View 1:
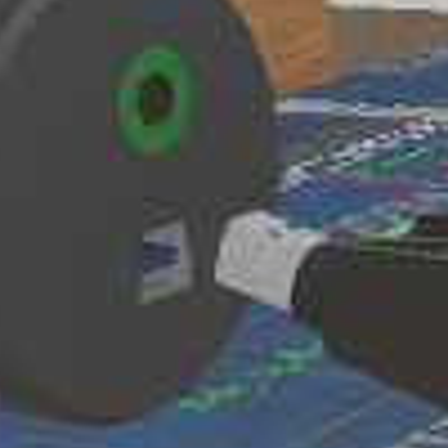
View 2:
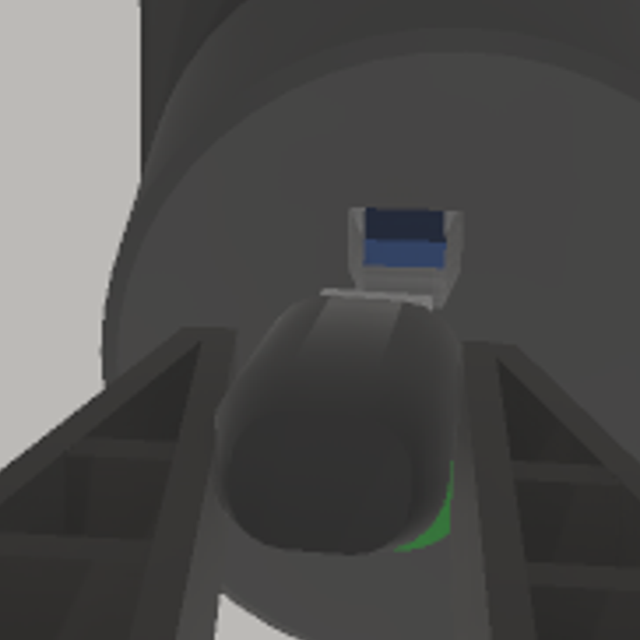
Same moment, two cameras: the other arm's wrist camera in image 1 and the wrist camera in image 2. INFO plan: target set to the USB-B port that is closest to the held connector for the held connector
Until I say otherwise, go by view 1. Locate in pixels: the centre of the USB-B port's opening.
[165, 261]
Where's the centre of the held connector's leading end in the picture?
[237, 243]
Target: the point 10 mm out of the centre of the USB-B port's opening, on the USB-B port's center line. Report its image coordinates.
[231, 269]
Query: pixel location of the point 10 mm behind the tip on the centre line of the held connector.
[308, 271]
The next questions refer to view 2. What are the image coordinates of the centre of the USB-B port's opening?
[404, 258]
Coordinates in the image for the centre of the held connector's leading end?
[375, 341]
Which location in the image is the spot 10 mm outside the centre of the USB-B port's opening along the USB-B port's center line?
[404, 311]
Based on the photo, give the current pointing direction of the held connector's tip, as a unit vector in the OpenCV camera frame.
[0.10, -0.01, 0.99]
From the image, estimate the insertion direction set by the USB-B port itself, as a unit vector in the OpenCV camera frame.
[0.04, -0.27, 0.96]
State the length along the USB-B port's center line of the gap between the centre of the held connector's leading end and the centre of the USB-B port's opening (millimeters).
9.5 mm
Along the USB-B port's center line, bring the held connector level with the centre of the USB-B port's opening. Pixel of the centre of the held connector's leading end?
[376, 288]
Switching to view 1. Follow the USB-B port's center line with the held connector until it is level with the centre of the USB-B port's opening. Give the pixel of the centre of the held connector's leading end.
[175, 235]
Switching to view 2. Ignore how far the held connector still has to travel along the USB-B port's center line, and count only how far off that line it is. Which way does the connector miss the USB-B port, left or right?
left
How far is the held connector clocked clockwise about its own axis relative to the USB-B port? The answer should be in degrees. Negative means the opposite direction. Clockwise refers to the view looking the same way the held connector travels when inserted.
1
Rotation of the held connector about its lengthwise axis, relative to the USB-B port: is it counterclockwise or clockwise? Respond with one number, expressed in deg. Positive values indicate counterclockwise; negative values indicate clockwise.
-1
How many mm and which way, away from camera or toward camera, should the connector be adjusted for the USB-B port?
2.6 mm toward the camera.
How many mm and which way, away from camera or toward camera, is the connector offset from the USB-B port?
2.6 mm away from the camera.
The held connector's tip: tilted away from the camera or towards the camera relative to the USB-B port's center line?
Away
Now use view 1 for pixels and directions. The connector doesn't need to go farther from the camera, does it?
No, it doesn't.
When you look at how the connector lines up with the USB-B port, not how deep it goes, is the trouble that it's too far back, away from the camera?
Yes
